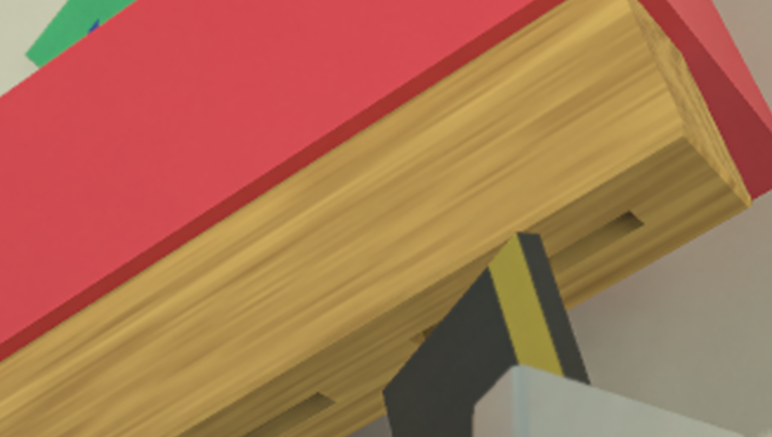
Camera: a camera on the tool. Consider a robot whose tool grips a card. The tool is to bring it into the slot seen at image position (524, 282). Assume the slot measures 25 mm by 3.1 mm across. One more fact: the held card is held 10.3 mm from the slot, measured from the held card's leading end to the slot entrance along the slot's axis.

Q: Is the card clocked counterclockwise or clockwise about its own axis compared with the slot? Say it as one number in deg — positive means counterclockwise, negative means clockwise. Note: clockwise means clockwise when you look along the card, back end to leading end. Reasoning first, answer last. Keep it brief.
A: Across its leading end, its midline runs from (443, 315) to (466, 315)
Matched to the slot, that would run from (447, 312) to (461, 319)
So it's rolled about 30° counterclockwise
Final answer: 30
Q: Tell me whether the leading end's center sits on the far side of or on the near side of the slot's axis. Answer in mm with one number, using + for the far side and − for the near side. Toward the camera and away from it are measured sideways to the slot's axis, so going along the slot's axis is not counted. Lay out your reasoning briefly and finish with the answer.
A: Leading end at (454, 315), slot at (524, 282)
Gap along the axis ≈ 10.3 mm
Pushed straight in, it lands at (430, 216)
Its miss has a component of 89.8 px to the near side
Scale that way ≈ 6.57 px/mm
Offset = 89.8 / 6.57 = 13.7 mm
Final answer: -13.7
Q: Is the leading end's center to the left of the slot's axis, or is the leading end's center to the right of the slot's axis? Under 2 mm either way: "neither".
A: Left
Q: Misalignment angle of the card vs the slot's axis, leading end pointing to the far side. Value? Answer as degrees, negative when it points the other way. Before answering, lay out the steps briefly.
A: If it were straight, the card would be seen about 57° from end-on
It's seen about 63° from end-on
Its back end leans 63 - 57 = 6° to the far side, so its leading end points to the near side
Final answer: -6
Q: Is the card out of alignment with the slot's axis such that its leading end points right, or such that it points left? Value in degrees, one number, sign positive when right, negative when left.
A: -1
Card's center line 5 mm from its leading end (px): (470, 371)
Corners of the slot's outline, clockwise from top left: (408, 339), (629, 210), (644, 224), (426, 350)
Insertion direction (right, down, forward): [-0.24, -0.69, 0.68]
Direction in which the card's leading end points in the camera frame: [-0.28, -0.76, 0.59]
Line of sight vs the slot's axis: 56°
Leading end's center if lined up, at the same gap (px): (553, 376)
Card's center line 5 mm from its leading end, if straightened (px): (468, 368)
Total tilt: 7°
